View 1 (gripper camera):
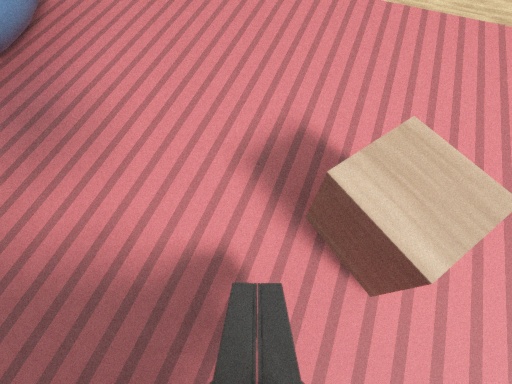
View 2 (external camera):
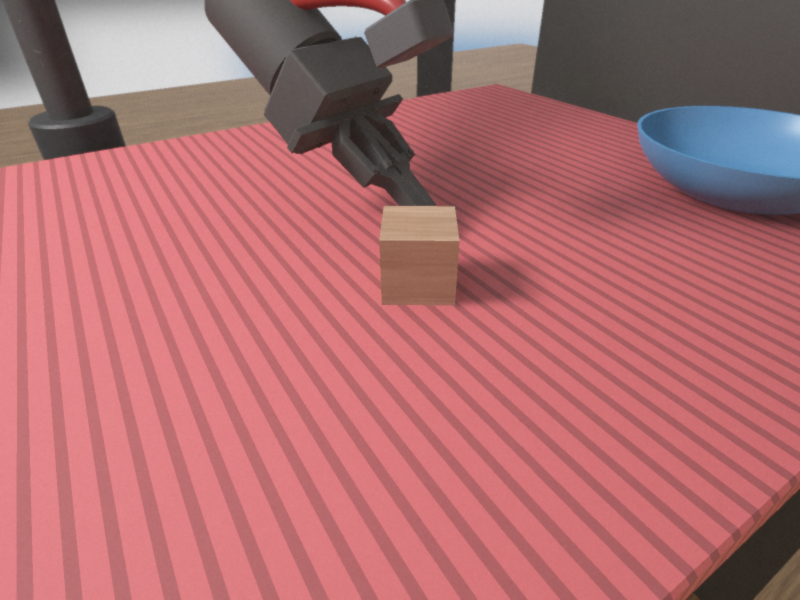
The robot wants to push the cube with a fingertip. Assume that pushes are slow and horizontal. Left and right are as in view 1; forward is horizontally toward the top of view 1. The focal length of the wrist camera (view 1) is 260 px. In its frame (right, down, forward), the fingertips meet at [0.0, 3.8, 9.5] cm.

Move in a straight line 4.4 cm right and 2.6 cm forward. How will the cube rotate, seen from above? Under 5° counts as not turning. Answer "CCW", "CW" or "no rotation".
no rotation
